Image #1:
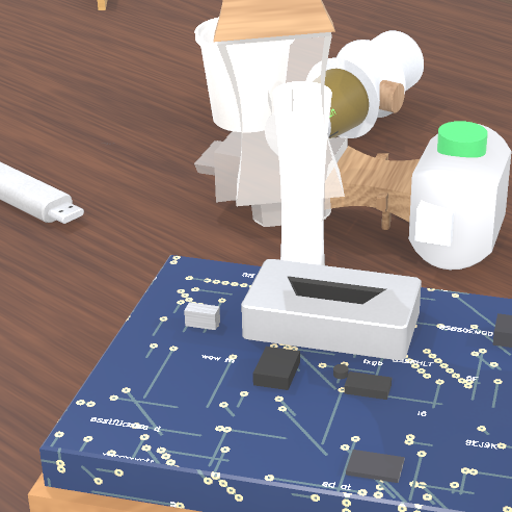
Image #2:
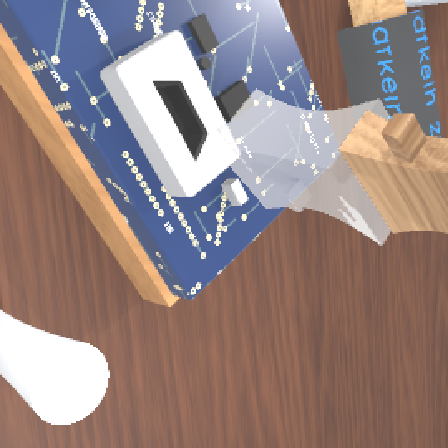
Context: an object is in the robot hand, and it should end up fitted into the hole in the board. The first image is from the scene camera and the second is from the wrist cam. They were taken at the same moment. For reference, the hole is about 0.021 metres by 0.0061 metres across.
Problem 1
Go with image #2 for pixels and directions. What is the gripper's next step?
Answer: Tilt the object's tail end 9° toward the top of the picture and 3° away from the viewer, pivoting on its leading end. Roll it 16° clockwise, as seen from its tail end. Shift the object 8.8 mm toward the top of the picture and 3.6 mm toward the viewer. Then slide it straight in.
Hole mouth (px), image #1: [333, 291]
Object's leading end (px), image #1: [292, 221]
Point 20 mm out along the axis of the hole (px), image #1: [334, 213]
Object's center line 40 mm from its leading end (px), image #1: [275, 41]
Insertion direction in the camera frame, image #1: [-0.03, 0.86, 0.51]
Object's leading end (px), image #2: [240, 146]
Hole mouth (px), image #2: [184, 115]
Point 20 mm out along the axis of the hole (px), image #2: [235, 108]
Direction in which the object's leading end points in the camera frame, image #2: [-0.63, -0.22, 0.74]
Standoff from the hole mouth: 16.2 mm
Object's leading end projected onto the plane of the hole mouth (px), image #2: [199, 149]
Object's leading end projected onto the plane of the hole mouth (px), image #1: [293, 283]
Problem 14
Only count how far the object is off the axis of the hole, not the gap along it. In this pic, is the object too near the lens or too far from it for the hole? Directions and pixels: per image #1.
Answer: Too far
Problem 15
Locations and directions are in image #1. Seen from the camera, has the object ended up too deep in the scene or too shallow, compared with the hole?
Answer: Too deep
